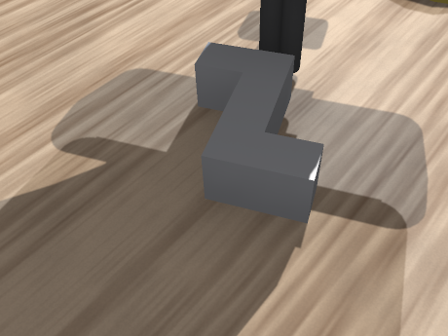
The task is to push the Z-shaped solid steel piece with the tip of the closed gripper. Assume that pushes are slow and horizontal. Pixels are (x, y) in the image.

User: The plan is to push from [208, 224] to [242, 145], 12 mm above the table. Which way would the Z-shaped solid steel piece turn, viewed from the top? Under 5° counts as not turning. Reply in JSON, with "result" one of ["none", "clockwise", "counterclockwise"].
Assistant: {"result": "none"}
